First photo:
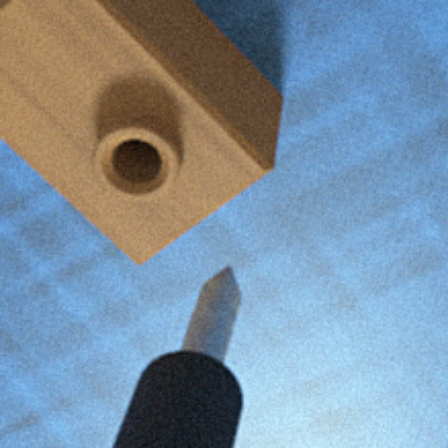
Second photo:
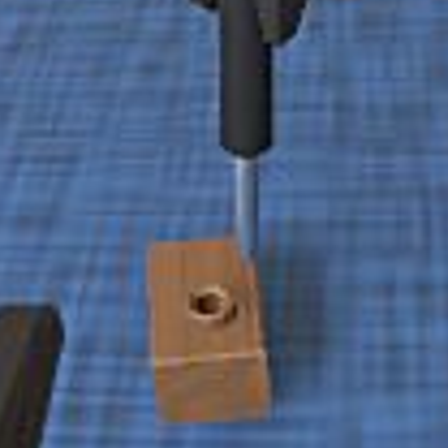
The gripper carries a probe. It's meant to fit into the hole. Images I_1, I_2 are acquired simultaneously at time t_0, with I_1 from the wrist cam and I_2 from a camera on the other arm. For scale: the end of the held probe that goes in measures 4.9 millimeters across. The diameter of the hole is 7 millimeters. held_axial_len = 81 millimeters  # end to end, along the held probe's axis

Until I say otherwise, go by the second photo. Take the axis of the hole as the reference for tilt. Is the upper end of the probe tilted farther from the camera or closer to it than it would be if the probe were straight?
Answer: farther
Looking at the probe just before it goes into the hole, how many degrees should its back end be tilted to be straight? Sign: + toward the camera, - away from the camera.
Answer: +8°
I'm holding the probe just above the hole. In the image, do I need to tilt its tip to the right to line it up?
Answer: Yes
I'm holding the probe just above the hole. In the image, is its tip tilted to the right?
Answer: No
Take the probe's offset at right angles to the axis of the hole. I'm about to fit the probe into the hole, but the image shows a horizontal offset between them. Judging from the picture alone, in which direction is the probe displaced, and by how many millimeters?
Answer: Right, 9.3 mm.
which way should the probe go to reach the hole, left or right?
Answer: left
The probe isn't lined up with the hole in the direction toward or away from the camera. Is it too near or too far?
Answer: Too near
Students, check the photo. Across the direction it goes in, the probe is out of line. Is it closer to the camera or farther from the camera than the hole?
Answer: Closer
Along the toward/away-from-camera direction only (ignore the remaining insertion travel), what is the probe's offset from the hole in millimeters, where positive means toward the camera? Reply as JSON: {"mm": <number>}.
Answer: {"mm": 11.4}
